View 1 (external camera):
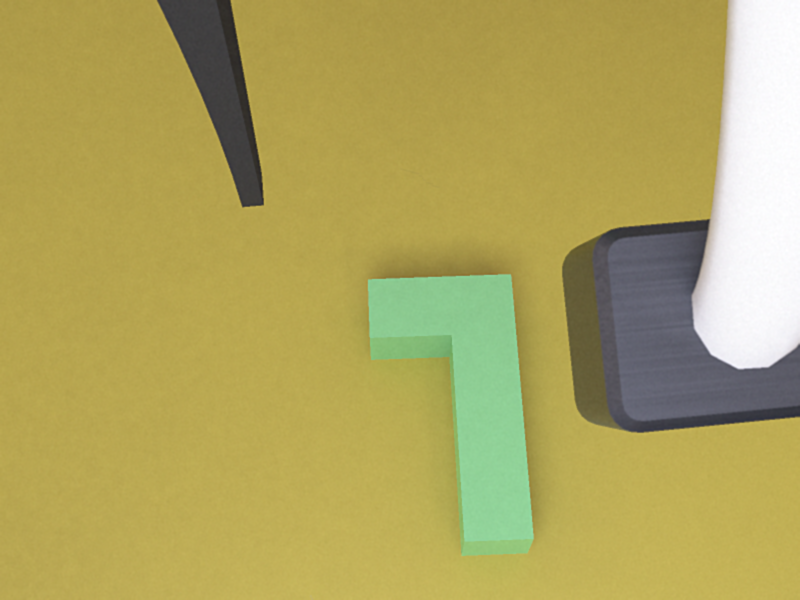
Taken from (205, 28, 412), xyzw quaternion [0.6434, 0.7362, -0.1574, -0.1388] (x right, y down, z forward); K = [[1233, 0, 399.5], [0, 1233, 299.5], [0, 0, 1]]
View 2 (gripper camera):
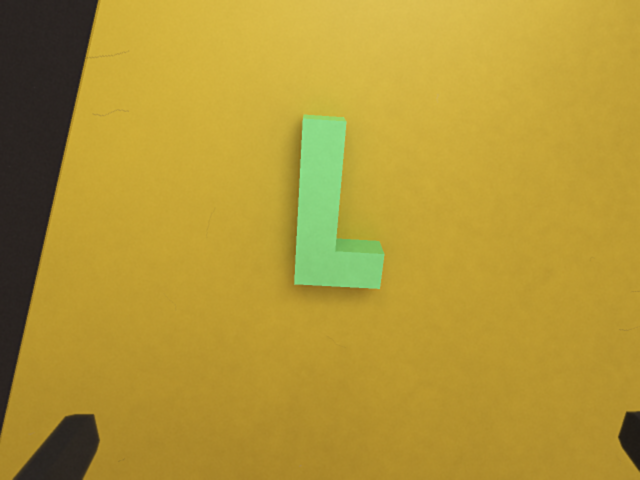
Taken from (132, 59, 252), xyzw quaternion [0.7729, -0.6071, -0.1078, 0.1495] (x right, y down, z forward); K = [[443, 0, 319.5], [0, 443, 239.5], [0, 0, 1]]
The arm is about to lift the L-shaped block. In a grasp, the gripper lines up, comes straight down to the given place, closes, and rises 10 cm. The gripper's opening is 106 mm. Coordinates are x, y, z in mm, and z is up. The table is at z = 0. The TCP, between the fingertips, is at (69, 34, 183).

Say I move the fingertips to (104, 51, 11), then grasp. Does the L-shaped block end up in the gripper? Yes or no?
Yes
